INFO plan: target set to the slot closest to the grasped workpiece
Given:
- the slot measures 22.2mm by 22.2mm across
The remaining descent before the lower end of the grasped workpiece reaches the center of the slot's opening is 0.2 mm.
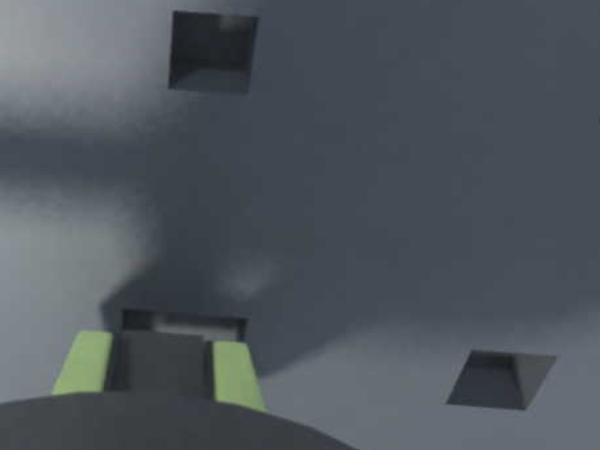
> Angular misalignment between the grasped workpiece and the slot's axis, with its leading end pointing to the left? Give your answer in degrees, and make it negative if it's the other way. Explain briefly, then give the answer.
Leading end at (161, 358)
10 mm back along its center line: (158, 400)
If it were straight, that would be at (157, 401)
The difference has a component of 0.2 px to the right
At about 5.7 px/mm, that's 0.2 / 5.7 = 0.0 mm
Its rear end leans asin(0.0 / 10) = 0° that way
So: 0
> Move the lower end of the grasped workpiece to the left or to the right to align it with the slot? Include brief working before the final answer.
Leading end at (161, 358), slot at (180, 356)
Gap along the axis ≈ 0.2 mm
Pushed straight in, it lands at (161, 357)
Its miss has a component of 19.3 px to the left
Scale that way ≈ 5.36 px/mm
Offset = 19.3 / 5.36 = 3.6 mm
So: right
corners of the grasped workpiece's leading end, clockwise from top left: (125, 329), (201, 335), (194, 385), (123, 379)
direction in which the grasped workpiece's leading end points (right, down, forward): [0.05, -0.61, 0.79]
